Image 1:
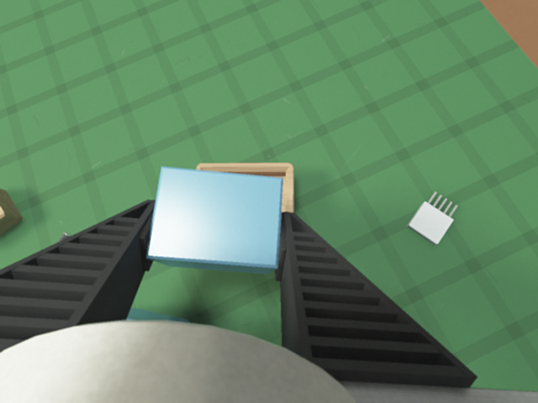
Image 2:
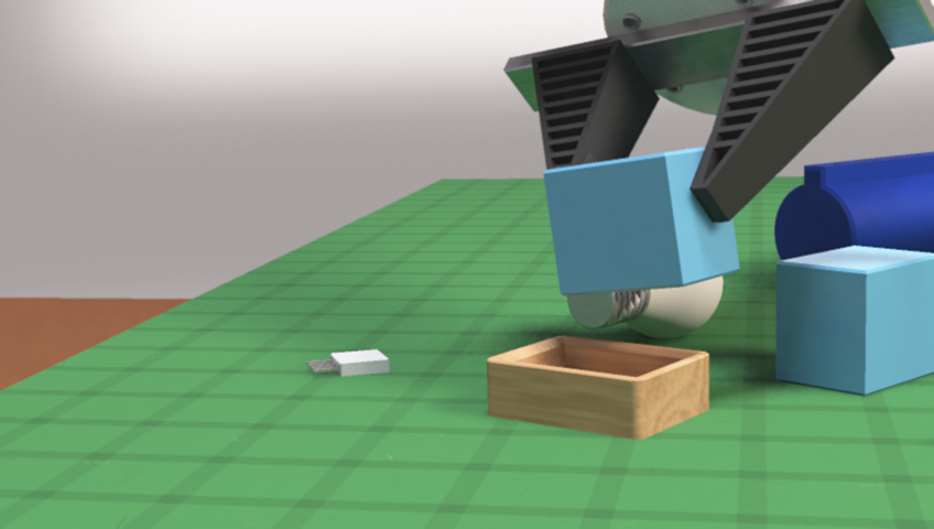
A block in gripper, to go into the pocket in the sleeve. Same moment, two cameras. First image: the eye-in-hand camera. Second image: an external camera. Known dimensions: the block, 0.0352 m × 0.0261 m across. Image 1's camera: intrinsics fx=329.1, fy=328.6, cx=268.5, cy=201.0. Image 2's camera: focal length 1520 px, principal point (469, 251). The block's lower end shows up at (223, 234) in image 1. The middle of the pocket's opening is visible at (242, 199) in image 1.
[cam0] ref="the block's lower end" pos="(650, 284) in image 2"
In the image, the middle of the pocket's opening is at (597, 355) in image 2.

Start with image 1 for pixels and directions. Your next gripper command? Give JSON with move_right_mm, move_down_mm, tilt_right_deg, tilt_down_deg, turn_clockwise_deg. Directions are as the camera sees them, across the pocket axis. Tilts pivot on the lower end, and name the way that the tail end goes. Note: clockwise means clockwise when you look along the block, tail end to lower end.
{"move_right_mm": 4.6, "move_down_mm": -17.6, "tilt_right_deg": -9, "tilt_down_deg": -1, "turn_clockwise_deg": -3}
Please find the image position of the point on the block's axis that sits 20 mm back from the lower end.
(220, 223)
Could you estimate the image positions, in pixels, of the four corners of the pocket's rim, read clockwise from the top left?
(203, 170), (285, 170), (284, 231), (198, 230)
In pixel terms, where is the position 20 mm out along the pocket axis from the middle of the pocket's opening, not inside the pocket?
(235, 184)
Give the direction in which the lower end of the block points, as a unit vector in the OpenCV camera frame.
[-0.08, 0.27, 0.96]
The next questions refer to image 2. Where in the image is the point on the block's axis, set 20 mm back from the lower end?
(638, 202)
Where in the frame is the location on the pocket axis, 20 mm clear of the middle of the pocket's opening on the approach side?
(596, 272)
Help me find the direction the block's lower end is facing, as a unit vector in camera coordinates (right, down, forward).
[0.14, 0.99, 0.05]
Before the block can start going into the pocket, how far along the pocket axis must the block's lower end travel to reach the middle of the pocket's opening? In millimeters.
14.9 mm
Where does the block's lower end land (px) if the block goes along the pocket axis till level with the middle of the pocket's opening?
(650, 344)
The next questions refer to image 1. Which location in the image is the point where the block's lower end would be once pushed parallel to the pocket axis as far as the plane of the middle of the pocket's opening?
(230, 240)
